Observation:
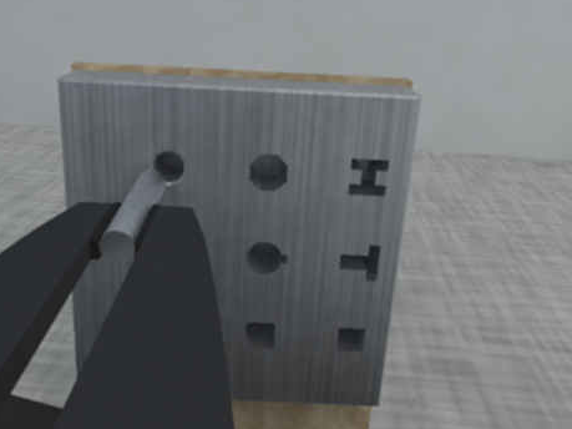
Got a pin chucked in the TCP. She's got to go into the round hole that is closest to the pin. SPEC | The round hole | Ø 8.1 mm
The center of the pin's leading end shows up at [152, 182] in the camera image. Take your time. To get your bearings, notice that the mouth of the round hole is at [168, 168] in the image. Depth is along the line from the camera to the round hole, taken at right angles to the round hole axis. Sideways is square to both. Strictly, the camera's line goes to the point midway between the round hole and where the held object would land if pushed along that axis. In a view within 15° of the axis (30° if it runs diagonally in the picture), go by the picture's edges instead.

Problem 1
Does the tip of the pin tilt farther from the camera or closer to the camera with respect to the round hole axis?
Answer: closer
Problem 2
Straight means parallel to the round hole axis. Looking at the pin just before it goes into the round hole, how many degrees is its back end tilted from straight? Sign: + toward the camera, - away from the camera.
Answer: -2°
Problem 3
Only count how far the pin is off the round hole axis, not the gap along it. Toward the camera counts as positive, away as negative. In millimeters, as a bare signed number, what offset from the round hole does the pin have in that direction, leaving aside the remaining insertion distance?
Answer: -5.0
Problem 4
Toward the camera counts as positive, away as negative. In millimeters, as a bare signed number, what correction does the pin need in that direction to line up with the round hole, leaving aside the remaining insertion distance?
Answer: 5.0
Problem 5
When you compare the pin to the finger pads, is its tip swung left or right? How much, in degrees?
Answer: 0 deg
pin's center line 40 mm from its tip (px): [118, 244]
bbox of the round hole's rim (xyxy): [153, 152, 183, 182]
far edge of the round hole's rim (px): [161, 180]
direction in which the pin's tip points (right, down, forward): [0.02, -0.40, 0.92]
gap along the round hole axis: 2.4 mm
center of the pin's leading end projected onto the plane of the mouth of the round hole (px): [153, 180]
